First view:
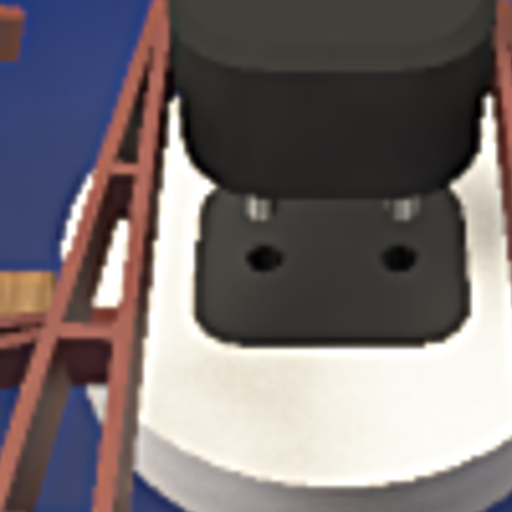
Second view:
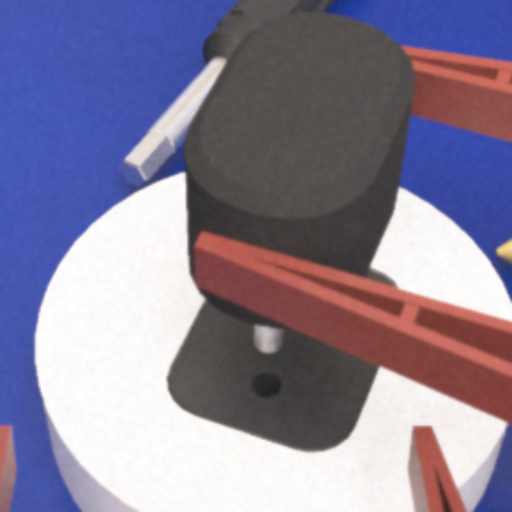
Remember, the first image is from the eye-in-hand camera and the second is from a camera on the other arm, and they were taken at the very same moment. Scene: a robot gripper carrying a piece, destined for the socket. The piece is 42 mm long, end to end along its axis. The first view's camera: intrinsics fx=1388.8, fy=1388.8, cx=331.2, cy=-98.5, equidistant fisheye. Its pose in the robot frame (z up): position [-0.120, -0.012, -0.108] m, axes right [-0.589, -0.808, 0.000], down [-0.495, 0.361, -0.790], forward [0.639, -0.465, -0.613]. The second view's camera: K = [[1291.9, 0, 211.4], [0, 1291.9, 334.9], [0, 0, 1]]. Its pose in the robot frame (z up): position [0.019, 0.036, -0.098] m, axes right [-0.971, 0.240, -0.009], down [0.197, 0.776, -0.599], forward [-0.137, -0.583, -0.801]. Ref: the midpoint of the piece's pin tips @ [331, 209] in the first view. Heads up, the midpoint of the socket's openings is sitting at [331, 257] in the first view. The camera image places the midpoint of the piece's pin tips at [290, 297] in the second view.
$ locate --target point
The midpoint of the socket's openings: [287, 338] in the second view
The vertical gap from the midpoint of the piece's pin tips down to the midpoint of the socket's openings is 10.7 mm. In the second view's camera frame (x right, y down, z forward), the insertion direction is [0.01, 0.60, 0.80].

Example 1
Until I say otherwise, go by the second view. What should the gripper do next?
It's lined up and straight, so push it straight in.
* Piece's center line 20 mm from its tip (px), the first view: [331, 109]
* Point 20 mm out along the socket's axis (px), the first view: [331, 165]
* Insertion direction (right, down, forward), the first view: [0.00, 0.79, 0.61]
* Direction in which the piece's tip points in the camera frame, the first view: [0.00, 0.79, 0.61]
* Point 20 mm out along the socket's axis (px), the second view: [292, 259]
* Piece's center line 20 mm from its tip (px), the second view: [295, 210]
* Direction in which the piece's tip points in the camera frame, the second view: [0.01, 0.60, 0.80]
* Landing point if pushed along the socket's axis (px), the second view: [287, 338]
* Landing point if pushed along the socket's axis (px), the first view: [331, 257]
